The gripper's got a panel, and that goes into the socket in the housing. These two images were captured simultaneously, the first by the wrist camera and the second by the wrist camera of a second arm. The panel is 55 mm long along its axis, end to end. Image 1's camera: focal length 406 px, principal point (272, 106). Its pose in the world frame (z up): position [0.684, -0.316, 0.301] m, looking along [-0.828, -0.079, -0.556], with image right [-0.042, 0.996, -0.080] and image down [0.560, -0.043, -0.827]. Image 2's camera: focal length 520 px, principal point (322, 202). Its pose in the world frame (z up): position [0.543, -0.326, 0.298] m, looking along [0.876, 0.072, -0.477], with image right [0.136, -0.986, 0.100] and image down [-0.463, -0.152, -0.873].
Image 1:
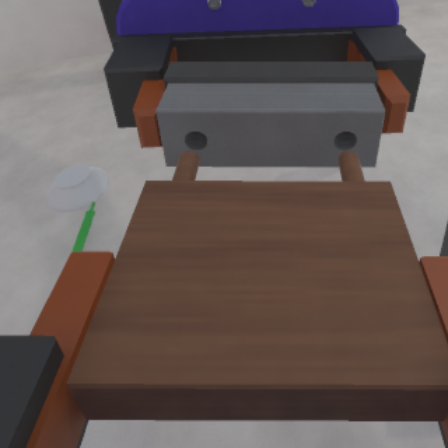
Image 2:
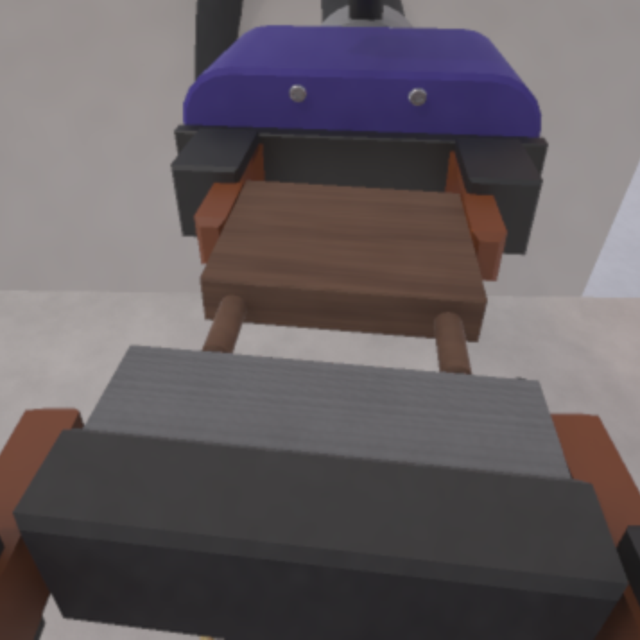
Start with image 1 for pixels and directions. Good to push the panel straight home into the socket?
Yes. It's lined up and straight, so slide it straight in.
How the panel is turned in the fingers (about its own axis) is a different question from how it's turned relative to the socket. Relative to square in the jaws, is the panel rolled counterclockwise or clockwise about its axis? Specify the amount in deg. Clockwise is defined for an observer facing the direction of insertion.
1° counterclockwise
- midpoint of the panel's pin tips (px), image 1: (268, 157)
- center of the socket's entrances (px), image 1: (270, 140)
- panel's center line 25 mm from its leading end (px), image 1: (267, 235)
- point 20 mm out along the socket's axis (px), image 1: (270, 193)
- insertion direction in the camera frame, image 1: [0.00, -0.53, 0.85]
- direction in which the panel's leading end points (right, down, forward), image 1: [0.00, -0.53, 0.85]
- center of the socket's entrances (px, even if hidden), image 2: (327, 404)
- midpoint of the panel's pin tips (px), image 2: (333, 369)
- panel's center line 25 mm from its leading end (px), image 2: (343, 276)
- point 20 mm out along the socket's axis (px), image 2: (336, 315)
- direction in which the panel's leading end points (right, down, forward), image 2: [-0.10, 0.50, -0.86]
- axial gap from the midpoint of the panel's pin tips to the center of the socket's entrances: 7.0 mm
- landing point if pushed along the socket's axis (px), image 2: (330, 404)
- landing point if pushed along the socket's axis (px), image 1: (269, 141)
